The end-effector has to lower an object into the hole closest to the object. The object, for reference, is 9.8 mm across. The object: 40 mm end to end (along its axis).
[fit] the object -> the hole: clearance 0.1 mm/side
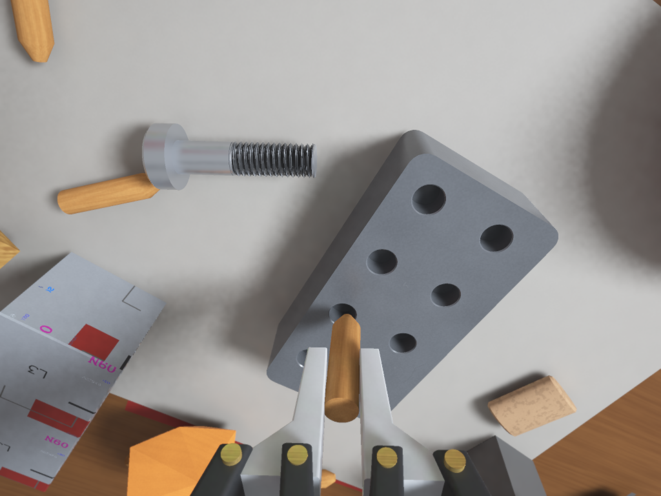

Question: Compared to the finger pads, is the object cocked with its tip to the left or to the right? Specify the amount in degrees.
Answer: Right, 2 degrees

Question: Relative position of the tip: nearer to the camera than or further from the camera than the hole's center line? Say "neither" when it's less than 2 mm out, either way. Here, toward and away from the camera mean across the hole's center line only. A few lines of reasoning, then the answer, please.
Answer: Tip at (347, 318), hole at (342, 314)
Gap along the axis ≈ 5.1 mm
Pushed straight in, it lands at (347, 309)
Its miss has a component of 5.6 px nearer to the camera
Scale that way ≈ 2.12 px/mm
Offset = 5.6 / 2.12 = 2.6 mm
So: Nearer

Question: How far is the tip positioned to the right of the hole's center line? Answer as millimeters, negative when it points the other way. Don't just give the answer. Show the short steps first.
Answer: Tip at (347, 318), hole at (342, 314)
Gap along the axis ≈ 5.1 mm
Pushed straight in, it lands at (347, 309)
Its miss has a component of 4.7 px to the right
Scale that way ≈ 2.69 px/mm
Offset = 4.7 / 2.69 = 1.7 mm
So: 1.7

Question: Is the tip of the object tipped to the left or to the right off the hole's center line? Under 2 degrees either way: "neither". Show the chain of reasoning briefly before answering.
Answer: Tip at (347, 318)
30 mm back along its center line: (342, 381)
If it were straight, that would be at (344, 383)
The difference has a component of 2.1 px to the left
At about 3.38 px/mm, that's 2.1 / 3.38 = 0.6 mm
Its back end leans asin(0.6 / 30) = 1° that way, so its tip points to the right
So: neither

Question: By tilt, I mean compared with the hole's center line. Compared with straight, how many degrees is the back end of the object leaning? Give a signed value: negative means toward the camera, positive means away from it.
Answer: -2°

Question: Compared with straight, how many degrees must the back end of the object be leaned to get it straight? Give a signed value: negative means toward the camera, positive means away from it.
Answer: +2°

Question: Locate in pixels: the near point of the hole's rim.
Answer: (342, 304)

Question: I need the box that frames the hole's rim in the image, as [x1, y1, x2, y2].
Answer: [329, 304, 355, 325]

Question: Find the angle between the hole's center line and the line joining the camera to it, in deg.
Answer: 39 degrees

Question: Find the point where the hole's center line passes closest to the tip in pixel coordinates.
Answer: (342, 323)

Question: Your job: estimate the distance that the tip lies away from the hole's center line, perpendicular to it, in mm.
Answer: 3.2 mm
